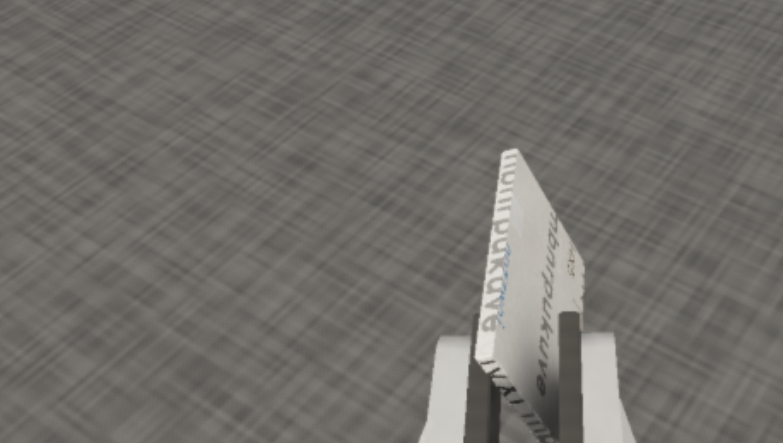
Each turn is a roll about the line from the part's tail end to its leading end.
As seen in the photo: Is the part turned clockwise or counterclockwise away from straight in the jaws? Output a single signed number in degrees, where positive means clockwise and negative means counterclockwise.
-21
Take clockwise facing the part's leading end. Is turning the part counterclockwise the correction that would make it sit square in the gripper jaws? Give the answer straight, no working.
Yes
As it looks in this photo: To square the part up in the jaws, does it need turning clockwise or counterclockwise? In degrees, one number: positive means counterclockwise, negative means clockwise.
-21
